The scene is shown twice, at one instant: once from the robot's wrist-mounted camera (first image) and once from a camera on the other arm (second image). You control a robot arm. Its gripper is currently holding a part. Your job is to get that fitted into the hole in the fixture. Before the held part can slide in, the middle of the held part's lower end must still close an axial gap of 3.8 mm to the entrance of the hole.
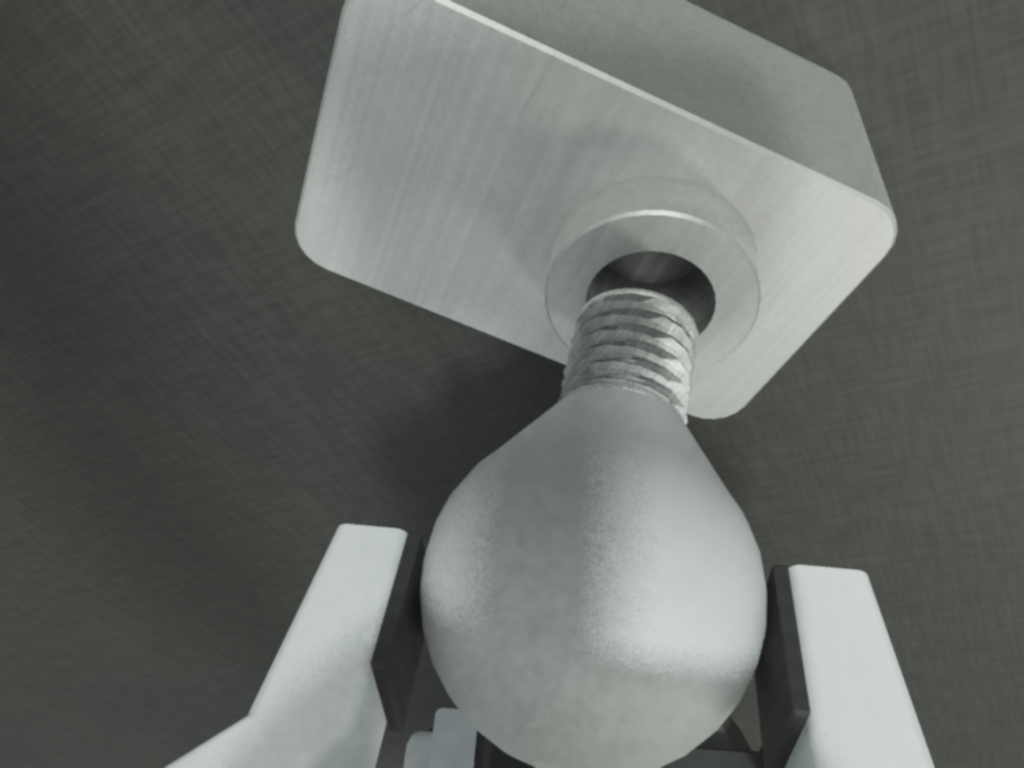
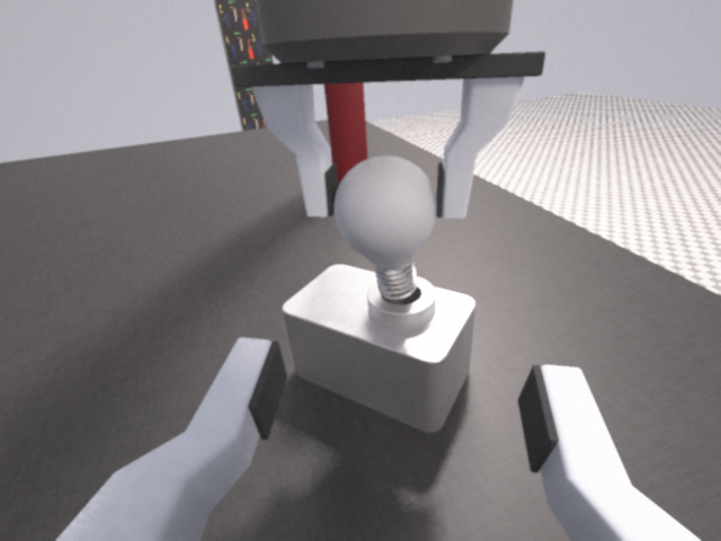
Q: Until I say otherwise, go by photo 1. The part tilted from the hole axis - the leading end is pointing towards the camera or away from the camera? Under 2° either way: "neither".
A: Towards
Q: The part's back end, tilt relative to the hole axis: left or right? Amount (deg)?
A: 5° left
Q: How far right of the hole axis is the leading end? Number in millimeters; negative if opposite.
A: -2
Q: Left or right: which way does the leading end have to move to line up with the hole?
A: Right
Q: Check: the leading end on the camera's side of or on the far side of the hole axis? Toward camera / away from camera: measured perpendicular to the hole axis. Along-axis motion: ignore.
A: Far side
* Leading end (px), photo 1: (636, 327)
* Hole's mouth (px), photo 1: (649, 304)
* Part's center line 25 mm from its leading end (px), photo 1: (609, 483)
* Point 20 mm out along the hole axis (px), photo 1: (644, 405)
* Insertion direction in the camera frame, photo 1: [0.15, -0.69, 0.70]
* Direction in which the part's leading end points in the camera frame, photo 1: [0.22, -0.79, 0.57]
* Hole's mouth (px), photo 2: (401, 292)
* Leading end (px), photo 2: (397, 286)
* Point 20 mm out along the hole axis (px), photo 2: (400, 252)
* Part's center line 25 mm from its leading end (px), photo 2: (389, 239)
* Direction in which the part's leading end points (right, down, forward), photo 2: [0.17, 0.76, 0.63]
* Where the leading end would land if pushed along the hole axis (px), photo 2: (397, 294)
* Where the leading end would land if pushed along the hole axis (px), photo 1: (638, 309)
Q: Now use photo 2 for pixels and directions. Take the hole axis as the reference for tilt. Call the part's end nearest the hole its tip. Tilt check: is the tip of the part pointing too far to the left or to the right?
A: right
